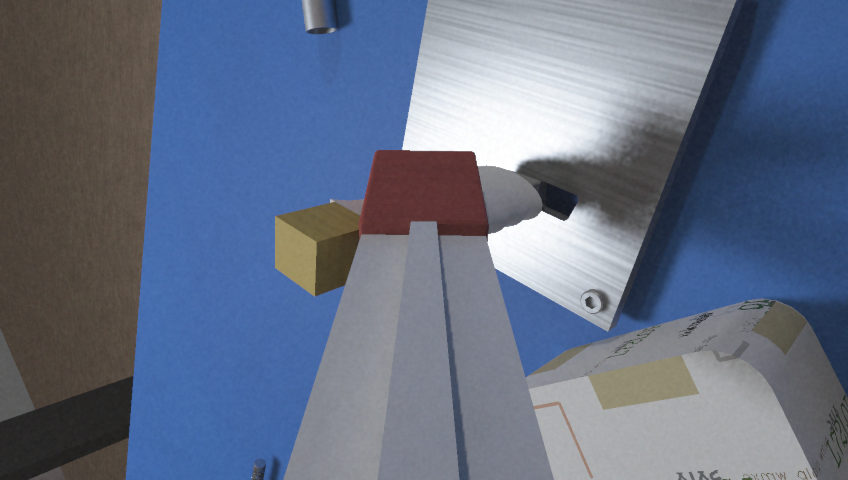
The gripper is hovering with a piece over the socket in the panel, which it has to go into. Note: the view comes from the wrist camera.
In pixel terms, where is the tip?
(522,186)

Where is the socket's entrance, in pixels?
(554,201)

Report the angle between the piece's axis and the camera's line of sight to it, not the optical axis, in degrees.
36°

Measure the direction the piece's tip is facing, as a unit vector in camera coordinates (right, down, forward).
[0.69, -0.23, 0.68]

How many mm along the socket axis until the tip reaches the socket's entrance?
1.4 mm

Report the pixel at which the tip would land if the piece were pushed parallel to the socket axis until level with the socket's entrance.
(525,185)

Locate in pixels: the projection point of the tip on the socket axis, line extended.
(551,202)

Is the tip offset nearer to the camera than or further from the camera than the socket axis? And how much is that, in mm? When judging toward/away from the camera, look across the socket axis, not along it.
Further, 6.8 mm

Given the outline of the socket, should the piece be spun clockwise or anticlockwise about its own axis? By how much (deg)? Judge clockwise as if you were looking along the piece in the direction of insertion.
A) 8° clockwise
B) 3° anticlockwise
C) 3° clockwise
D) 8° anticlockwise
C

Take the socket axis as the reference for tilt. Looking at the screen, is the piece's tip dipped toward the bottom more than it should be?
No

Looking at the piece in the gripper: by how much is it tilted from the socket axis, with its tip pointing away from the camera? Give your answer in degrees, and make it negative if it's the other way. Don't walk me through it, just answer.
-2

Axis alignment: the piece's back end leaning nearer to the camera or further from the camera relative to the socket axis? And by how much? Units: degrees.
Further, 2°
